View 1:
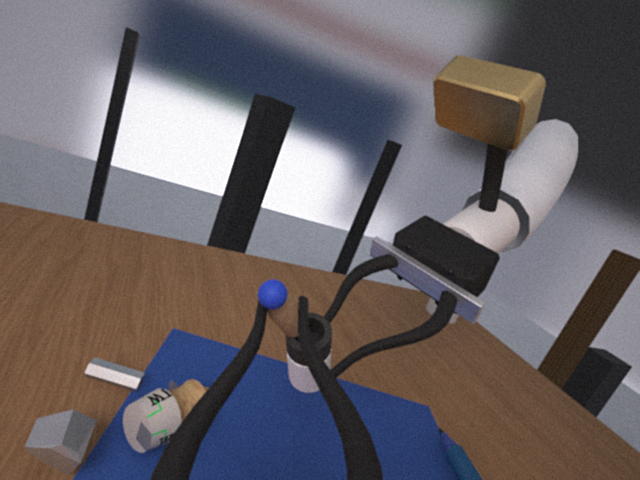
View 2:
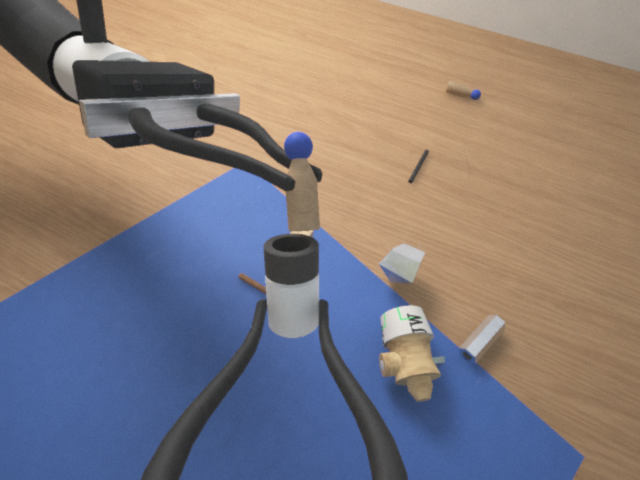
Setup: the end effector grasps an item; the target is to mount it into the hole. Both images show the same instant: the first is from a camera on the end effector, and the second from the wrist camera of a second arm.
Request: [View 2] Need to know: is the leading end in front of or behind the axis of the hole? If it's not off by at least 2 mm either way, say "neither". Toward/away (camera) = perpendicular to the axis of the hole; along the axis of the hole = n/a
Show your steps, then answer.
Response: View 2: leading end at (304, 230), hole at (291, 243)
View 1: leading end at (294, 323), hole at (308, 330)
Let g be the gap along the axis, d the offset away from view 2's camera, and s the offset to the right in view 2
s ≈ 5.8 mm
In view 2 it looks 5.5 mm out along the axis: 0.91 g + 0.42 d - 0.01 s = 5.5
In view 1 it looks 3.6 mm out along the axis: 0.58 g - 0.57 d + 0.58 s = 3.6
Solving: g = 4.3 mm, d = 3.9 mm
So: behind
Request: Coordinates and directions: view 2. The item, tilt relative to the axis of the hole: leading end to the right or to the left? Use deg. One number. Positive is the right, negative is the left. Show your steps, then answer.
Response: Leading end at (304, 230)
30 mm back along its center line: (299, 159)
If it were straight, that would be at (303, 160)
The difference has a component of 3.3 px to the left
At about 2.44 px/mm, that's 3.3 / 2.44 = 1.4 mm
Its tail end leans asin(1.4 / 30) = 3° that way, so its leading end points to the right
So: 3
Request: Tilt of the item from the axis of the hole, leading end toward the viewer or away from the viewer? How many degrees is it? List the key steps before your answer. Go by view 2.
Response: If it were straight, the item would be seen about 67° from end-on
It's seen about 88° from end-on
Its tail end leans 88 - 67 = 21° away from the viewer, so its leading end points toward the viewer
So: 21° toward
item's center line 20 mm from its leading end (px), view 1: (283, 308)
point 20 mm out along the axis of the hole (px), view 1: (308, 304)
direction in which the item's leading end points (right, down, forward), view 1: [0.20, 0.53, 0.83]
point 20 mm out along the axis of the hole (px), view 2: (289, 198)
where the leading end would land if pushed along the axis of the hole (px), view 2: (304, 239)
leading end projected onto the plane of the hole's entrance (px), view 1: (294, 328)
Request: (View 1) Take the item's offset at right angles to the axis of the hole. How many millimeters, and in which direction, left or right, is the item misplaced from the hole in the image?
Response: 6.8 mm, left
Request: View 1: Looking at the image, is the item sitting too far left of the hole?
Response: Yes
